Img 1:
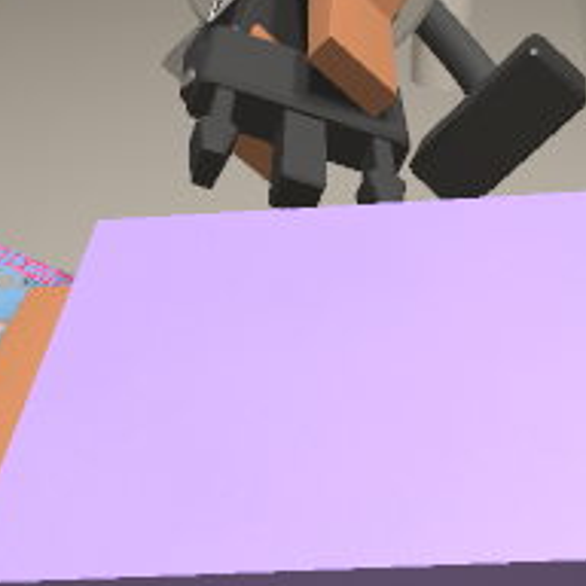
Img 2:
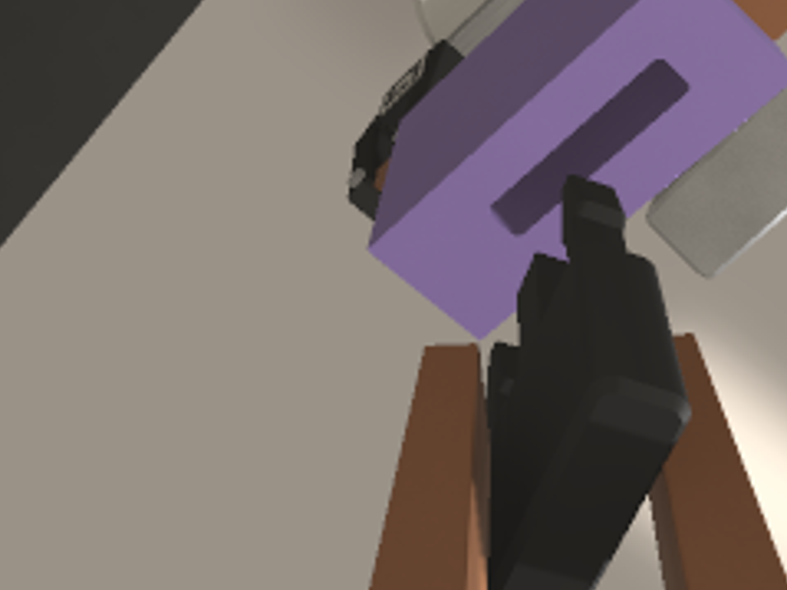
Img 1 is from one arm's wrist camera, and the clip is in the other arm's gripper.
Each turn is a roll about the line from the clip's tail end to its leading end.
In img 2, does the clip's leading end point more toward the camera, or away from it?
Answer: Away
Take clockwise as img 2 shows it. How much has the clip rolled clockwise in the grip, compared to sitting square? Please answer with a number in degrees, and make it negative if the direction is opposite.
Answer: +24.1
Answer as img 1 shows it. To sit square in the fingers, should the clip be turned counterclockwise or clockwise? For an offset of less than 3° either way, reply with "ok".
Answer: Clockwise
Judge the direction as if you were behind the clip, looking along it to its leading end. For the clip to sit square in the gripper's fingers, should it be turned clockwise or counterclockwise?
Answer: Counterclockwise
